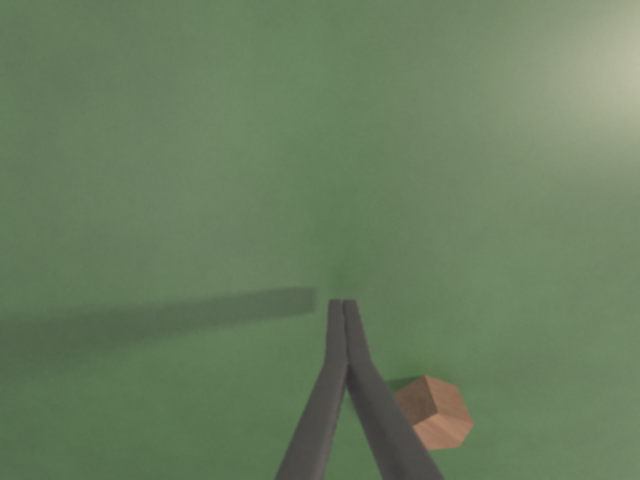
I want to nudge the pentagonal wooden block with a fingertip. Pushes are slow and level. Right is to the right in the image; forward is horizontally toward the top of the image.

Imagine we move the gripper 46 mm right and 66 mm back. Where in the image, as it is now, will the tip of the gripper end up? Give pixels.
[426, 409]

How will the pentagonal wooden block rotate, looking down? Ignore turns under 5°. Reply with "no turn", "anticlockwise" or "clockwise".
no turn

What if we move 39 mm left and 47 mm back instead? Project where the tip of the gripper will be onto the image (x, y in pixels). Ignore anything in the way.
[259, 385]
